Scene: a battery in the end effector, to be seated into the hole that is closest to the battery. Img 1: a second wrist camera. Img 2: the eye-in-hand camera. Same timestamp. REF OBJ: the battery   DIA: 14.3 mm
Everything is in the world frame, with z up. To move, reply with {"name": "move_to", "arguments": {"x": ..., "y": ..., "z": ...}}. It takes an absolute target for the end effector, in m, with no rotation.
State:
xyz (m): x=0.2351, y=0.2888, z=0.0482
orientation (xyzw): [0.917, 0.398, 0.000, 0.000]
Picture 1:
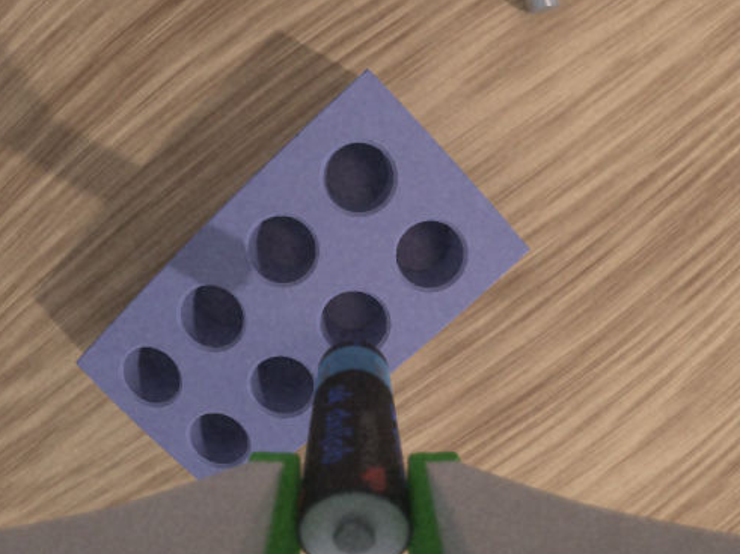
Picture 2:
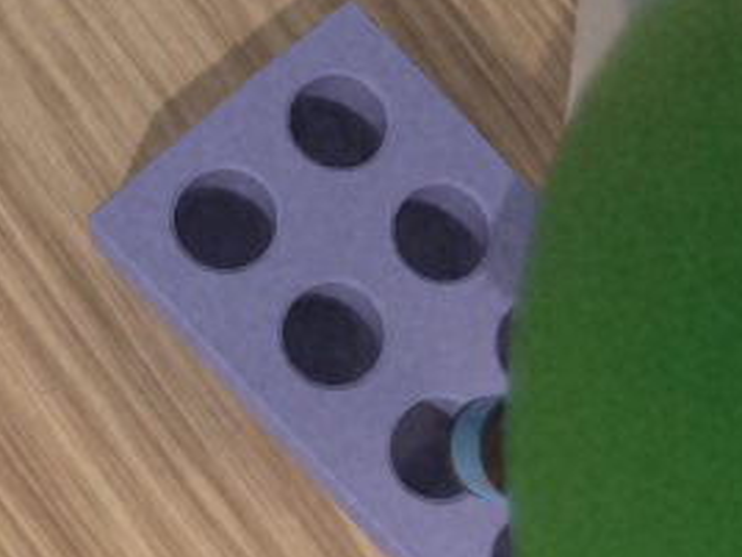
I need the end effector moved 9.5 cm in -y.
{"name": "move_to", "arguments": {"x": 0.2351, "y": 0.1938, "z": 0.0482}}
